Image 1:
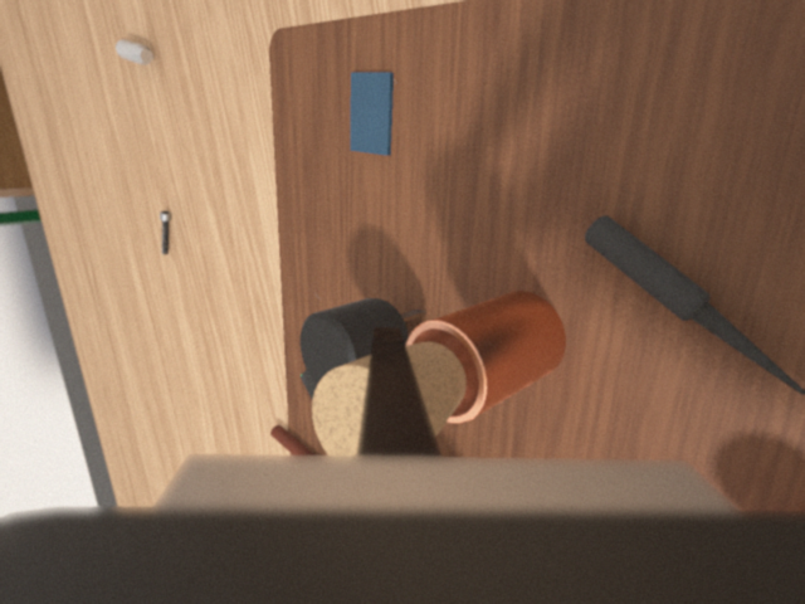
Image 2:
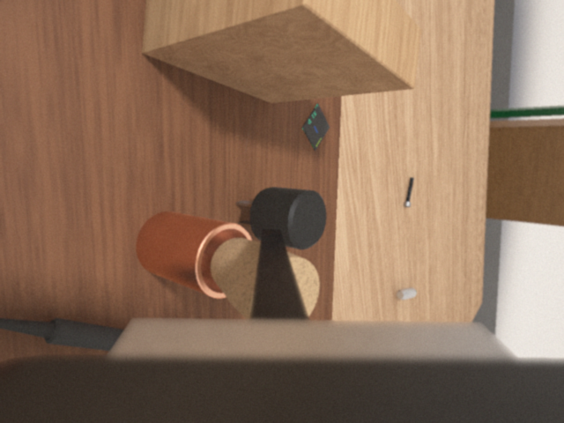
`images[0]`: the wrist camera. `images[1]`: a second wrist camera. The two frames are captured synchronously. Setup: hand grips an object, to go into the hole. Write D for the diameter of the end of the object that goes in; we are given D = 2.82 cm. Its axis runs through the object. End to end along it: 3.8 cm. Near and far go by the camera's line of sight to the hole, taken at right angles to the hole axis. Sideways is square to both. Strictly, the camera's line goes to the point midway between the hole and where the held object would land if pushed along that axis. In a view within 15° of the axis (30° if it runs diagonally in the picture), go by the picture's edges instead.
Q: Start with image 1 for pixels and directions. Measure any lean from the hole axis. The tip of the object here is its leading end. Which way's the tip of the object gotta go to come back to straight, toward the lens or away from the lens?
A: Toward

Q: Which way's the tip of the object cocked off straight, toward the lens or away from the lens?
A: Away

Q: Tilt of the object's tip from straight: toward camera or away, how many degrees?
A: Away, 14°
